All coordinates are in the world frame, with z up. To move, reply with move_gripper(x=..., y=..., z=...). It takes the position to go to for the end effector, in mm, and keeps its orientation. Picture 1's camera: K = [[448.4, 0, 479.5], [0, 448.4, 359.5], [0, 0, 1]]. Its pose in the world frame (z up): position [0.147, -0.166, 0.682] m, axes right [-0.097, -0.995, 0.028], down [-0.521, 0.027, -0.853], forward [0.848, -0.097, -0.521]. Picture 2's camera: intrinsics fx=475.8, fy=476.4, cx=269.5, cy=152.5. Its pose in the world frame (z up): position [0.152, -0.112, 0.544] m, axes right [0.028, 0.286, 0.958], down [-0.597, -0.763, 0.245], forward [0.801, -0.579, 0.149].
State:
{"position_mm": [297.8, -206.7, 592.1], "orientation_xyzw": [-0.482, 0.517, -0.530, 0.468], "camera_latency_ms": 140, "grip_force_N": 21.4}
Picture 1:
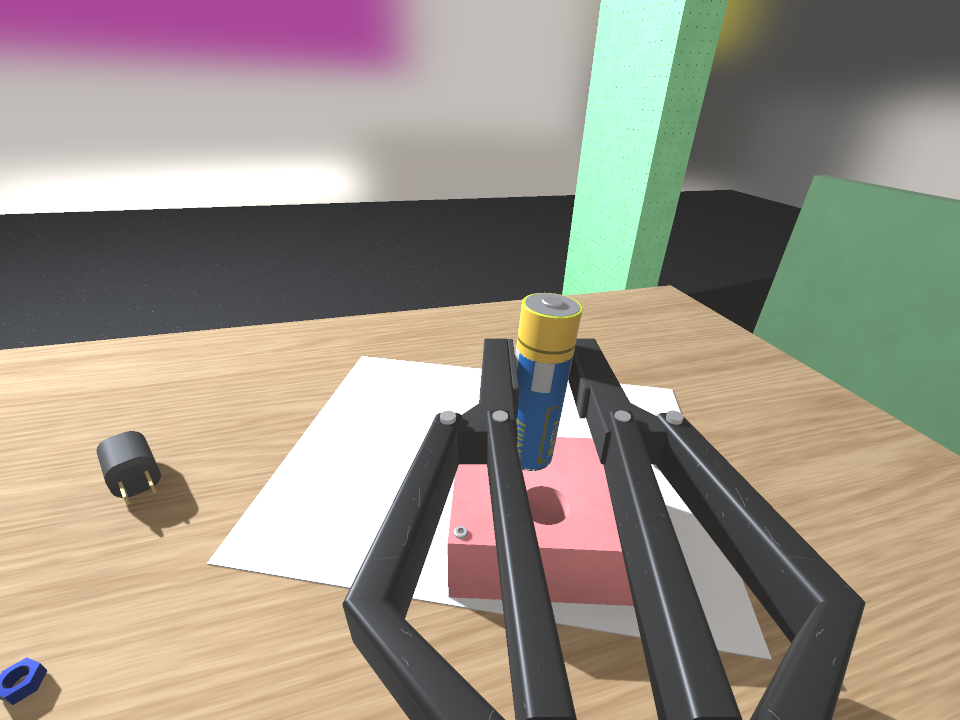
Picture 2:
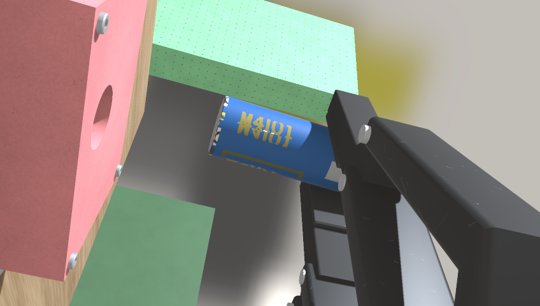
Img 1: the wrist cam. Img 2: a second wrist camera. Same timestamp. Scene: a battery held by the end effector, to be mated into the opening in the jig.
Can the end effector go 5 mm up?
move_gripper(x=297.8, y=-206.7, z=597.1)
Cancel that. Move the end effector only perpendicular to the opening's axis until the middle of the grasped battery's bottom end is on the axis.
move_gripper(x=302.9, y=-219.4, z=592.1)
